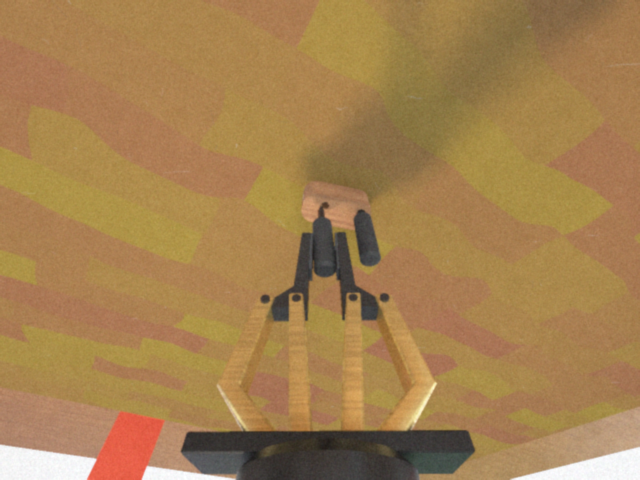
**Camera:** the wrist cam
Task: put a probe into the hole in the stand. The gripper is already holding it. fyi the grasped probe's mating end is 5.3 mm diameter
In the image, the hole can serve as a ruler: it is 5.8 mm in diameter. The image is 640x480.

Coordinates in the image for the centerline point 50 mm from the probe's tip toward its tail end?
(323, 247)
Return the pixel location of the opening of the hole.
(325, 205)
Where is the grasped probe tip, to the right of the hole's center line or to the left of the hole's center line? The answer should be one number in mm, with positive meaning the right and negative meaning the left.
-3.5
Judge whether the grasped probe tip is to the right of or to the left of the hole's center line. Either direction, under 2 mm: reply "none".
left
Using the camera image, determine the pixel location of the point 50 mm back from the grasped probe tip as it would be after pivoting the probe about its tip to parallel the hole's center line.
(320, 247)
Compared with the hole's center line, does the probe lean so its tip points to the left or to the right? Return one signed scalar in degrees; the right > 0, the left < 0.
-2
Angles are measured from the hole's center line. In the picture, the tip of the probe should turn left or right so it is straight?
right
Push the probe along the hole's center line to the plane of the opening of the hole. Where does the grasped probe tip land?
(320, 206)
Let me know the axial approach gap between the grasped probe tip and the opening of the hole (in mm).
0.2 mm
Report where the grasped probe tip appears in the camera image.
(320, 206)
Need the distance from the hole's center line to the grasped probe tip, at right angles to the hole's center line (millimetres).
3.5 mm
